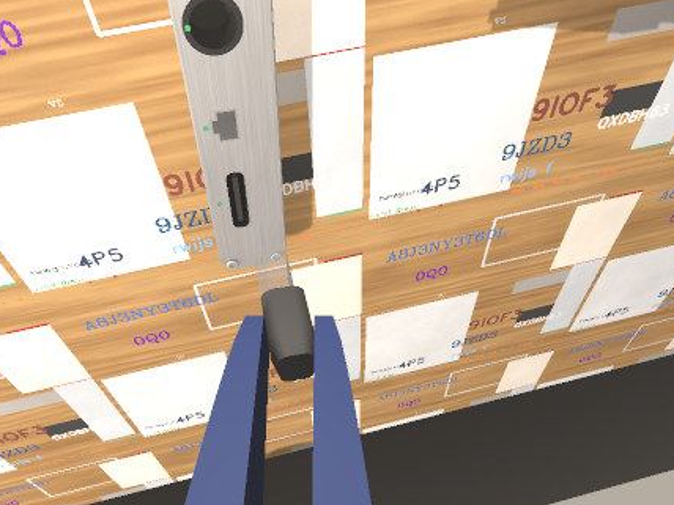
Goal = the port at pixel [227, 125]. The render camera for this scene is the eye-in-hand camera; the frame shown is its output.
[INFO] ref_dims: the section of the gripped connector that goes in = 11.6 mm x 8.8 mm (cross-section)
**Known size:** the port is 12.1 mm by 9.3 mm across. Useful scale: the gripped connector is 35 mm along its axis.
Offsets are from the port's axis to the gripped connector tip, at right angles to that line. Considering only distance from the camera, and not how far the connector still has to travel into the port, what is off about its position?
It is too close to the camera
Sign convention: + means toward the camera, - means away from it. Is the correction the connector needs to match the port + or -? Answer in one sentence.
The correction is -.
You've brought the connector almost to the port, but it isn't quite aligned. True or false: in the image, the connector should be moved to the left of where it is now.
True
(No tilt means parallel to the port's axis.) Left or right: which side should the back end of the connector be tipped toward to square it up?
Right
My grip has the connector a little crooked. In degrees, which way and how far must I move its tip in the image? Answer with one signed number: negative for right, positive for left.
2°
